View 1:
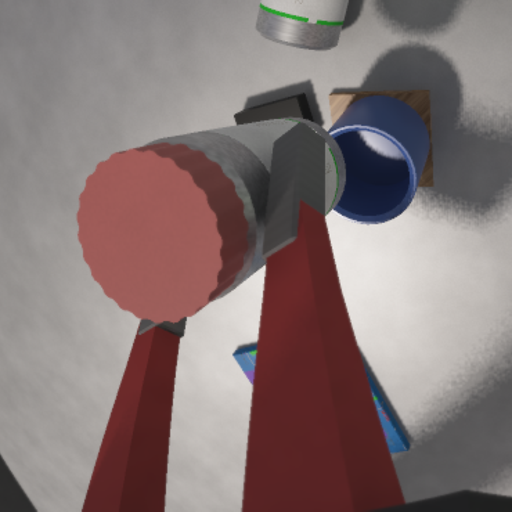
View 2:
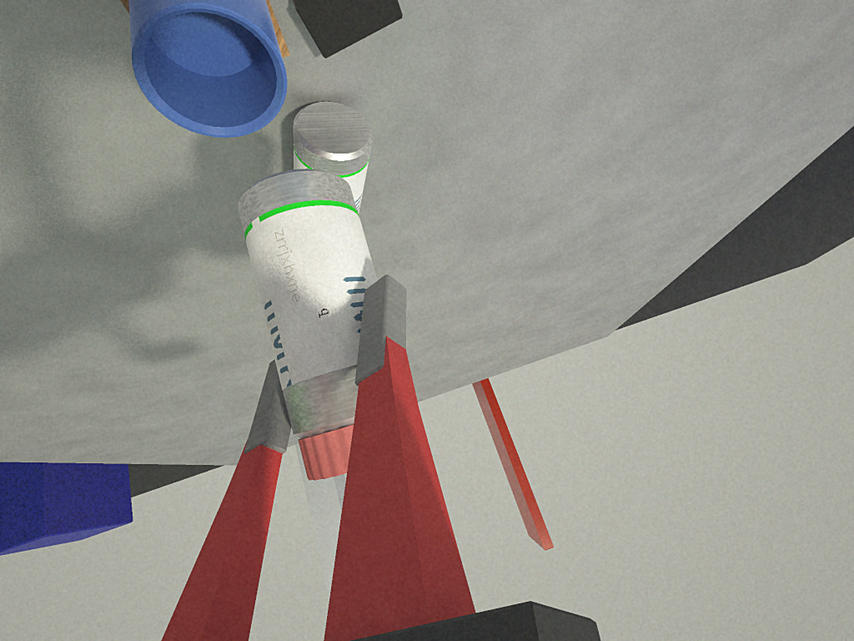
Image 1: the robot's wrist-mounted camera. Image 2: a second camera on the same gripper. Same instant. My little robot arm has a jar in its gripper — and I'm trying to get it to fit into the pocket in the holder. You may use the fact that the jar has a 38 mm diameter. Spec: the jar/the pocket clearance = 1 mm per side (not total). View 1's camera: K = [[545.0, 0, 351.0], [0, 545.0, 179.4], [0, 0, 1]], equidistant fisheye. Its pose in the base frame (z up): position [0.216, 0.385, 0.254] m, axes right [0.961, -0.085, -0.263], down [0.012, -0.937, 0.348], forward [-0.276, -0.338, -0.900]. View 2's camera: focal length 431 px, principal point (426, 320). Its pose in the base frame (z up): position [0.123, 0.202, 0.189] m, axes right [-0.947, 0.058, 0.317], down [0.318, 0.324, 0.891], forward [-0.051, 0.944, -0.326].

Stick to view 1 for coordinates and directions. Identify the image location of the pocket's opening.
(362, 176)

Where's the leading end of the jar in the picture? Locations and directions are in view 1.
(294, 171)

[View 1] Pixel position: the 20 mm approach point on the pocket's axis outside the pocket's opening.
(349, 198)

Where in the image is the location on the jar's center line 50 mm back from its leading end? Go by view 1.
(231, 199)

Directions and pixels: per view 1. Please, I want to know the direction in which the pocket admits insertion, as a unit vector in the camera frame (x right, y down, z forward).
[0.25, -0.43, 0.87]

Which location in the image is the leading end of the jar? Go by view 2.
(295, 196)

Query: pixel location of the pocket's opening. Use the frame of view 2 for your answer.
(215, 80)

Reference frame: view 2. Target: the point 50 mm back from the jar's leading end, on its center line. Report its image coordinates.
(332, 335)

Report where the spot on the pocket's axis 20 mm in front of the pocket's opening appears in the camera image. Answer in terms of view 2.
(222, 120)

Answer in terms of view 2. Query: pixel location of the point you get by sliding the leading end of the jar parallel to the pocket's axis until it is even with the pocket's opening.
(276, 119)

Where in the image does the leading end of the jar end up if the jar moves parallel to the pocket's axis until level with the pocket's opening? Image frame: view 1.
(327, 131)

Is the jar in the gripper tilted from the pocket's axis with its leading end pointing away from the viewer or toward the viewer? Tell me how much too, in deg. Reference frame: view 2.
toward, 16°

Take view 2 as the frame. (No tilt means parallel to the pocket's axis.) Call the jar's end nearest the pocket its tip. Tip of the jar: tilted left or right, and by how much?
Left by 2°

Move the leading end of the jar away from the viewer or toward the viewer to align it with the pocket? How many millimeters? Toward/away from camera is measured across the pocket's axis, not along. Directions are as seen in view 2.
toward, 16.5 mm

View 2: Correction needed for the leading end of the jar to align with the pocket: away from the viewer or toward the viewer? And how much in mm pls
toward, 16.5 mm

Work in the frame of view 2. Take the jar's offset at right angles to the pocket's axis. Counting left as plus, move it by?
17.4 mm

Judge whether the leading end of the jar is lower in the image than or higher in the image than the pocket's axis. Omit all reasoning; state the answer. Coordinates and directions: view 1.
higher
